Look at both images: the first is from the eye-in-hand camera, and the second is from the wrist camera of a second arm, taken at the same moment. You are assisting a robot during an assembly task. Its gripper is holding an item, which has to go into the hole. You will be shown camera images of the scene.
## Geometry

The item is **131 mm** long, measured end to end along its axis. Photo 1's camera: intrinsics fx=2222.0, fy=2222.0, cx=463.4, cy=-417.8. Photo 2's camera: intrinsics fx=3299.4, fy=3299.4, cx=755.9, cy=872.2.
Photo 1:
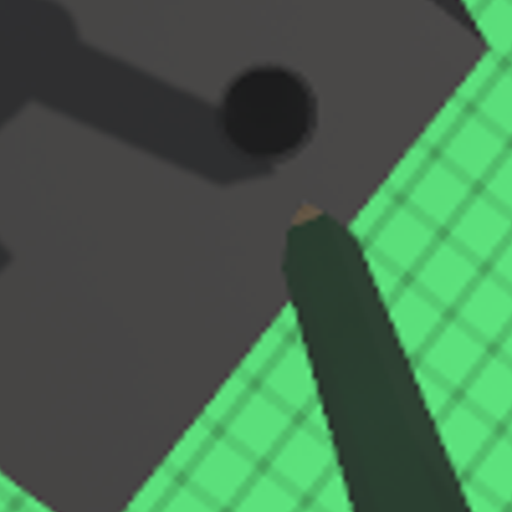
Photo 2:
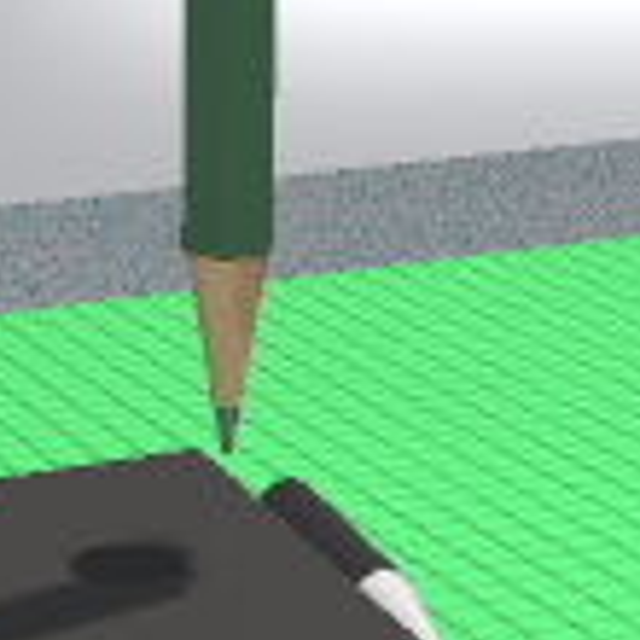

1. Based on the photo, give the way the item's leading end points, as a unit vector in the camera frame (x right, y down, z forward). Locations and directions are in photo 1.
[-0.17, 0.01, 0.99]
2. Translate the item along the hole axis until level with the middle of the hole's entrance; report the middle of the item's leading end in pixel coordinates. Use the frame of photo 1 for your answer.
(299, 181)
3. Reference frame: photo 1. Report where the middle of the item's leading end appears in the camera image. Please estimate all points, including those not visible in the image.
(302, 204)
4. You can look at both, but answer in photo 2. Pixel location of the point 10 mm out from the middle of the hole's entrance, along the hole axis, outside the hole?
(123, 440)
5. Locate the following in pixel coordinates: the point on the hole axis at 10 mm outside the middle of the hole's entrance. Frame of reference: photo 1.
(268, 137)
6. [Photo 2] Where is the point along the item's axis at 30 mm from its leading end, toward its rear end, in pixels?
(228, 76)
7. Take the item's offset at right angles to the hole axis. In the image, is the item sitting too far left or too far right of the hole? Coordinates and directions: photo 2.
Right
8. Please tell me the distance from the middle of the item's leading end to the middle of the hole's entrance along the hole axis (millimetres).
9.0 mm
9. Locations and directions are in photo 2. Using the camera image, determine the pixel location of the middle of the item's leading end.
(226, 454)
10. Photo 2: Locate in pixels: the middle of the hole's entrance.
(127, 557)
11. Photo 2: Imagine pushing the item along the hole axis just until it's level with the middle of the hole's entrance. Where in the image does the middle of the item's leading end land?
(228, 558)
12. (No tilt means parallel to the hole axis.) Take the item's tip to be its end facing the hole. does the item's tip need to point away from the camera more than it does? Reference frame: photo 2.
yes
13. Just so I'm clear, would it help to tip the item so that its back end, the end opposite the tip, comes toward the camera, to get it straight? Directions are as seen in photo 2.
Yes
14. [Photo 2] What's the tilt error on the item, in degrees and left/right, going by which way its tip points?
2° left
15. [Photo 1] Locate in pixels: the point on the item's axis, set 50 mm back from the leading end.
(362, 373)
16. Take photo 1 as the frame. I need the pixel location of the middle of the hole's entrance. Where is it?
(266, 114)
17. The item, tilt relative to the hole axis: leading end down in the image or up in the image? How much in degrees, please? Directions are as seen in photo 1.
0°
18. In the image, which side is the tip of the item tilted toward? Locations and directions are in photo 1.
Left
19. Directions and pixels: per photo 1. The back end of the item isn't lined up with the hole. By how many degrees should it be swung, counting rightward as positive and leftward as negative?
-3°
